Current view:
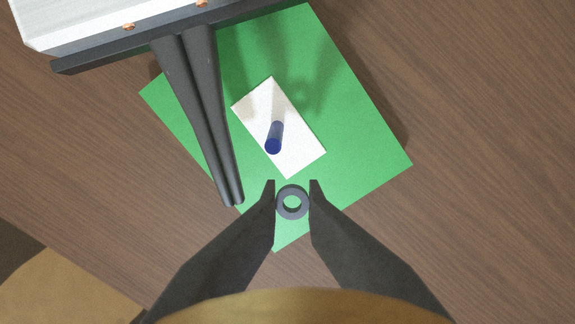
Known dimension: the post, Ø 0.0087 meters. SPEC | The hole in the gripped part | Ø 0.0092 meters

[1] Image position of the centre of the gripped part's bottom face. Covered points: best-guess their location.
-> [292, 199]
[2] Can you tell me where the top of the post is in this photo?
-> [272, 146]
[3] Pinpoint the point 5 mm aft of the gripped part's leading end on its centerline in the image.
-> [292, 203]
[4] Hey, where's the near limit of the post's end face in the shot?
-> [273, 138]
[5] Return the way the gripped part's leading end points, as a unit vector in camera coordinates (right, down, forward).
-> [0.04, -0.25, 0.97]
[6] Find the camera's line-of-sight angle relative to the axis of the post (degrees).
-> 15°
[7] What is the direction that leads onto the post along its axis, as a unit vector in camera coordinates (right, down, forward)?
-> [0.01, -0.30, 0.95]
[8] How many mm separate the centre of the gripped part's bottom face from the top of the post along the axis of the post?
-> 7.4 mm
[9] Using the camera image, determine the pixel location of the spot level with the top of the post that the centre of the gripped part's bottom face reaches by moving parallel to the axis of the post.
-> [292, 193]
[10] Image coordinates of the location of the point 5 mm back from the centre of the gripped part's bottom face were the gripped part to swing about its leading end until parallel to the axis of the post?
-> [292, 203]
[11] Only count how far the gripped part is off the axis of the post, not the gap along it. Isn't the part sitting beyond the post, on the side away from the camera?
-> Yes
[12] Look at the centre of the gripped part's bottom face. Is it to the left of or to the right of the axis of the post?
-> right
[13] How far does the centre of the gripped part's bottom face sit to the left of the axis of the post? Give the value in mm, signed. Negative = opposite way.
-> -12.0
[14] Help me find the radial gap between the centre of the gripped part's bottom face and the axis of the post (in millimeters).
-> 27.6 mm
